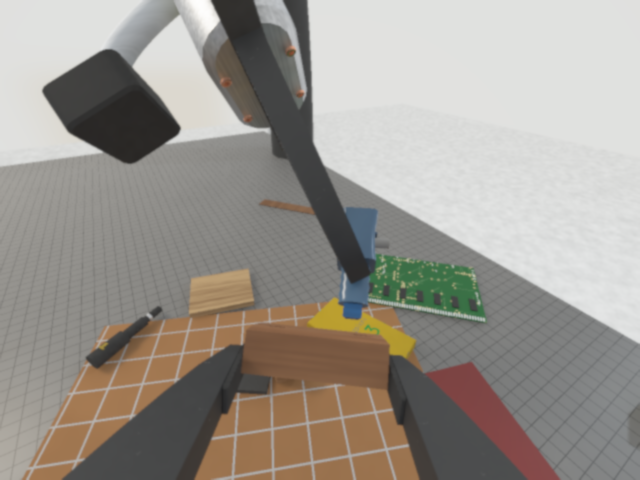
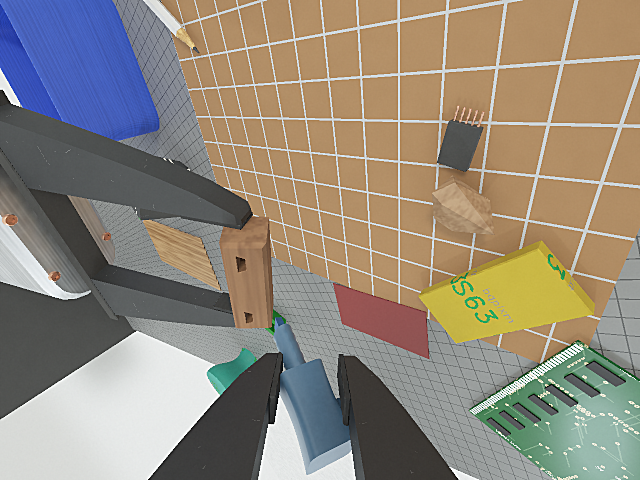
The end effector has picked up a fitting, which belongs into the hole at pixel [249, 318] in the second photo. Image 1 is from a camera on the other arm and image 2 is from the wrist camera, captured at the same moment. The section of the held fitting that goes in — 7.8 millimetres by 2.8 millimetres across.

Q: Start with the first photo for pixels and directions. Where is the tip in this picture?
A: (351, 318)
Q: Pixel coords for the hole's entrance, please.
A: (362, 335)
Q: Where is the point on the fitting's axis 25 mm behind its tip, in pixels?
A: (356, 263)
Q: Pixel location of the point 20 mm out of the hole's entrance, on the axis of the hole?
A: (366, 280)
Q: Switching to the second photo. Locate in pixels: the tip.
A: (277, 321)
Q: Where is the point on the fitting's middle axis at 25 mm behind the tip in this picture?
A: (300, 378)
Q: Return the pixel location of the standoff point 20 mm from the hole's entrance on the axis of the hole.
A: (242, 363)
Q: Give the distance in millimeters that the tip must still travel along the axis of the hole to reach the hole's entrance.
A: 4.7 mm
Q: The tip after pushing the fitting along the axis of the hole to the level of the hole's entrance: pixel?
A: (278, 312)
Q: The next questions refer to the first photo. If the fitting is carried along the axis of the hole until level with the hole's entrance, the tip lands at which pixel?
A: (351, 330)
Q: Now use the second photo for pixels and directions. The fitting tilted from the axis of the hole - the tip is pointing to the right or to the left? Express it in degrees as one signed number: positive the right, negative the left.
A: -21.1
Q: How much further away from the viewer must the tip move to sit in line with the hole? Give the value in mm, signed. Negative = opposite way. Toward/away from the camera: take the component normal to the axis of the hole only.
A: 5.2
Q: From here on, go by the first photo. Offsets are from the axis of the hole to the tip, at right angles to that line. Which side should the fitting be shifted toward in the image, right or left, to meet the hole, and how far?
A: Right, 4.6 mm
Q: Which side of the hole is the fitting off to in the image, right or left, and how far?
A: Left, 4.6 mm
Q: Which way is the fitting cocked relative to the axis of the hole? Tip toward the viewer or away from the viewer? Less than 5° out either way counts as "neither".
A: Toward
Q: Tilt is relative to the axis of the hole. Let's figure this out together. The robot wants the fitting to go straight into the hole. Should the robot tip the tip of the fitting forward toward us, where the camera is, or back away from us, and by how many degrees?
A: Back away from us, 21.2 degrees.
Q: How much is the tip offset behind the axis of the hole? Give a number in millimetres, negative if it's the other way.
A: 12.1
